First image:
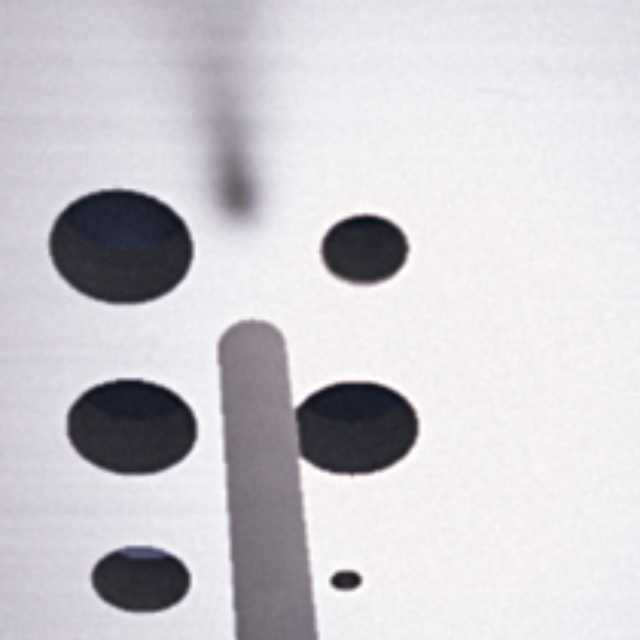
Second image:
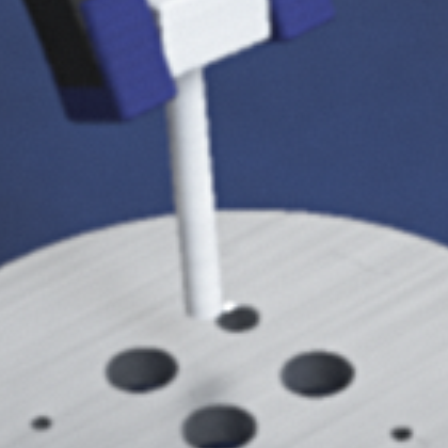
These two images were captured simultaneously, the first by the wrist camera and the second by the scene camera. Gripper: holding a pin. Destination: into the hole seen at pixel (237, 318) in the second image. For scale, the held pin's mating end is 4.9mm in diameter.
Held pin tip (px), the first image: [252, 347]
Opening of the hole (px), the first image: [364, 250]
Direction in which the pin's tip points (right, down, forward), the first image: [-0.08, -0.67, 0.73]
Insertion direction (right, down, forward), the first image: [-0.03, -0.74, 0.67]
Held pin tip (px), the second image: [203, 310]
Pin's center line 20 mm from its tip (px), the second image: [191, 179]
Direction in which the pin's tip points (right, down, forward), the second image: [0.11, 0.82, 0.57]
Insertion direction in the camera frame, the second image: [0.09, 0.75, 0.65]
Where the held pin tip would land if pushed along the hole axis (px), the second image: [206, 351]
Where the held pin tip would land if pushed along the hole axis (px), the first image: [252, 282]

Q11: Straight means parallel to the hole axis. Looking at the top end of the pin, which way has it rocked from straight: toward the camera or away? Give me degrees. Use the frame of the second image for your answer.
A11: Away from the camera, 5.9°

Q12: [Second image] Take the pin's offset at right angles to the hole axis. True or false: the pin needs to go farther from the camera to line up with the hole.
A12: True

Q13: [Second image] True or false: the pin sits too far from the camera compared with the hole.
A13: False

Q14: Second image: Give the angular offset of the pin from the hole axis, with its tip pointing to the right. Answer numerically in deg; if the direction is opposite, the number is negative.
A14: 1.0

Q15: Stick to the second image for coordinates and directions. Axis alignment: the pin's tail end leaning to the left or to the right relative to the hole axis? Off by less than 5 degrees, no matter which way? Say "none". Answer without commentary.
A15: none

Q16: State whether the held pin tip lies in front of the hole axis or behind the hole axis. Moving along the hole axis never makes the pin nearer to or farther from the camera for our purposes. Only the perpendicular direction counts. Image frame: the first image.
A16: Behind

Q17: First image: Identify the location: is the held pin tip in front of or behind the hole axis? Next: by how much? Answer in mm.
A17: Behind, 2.5 mm
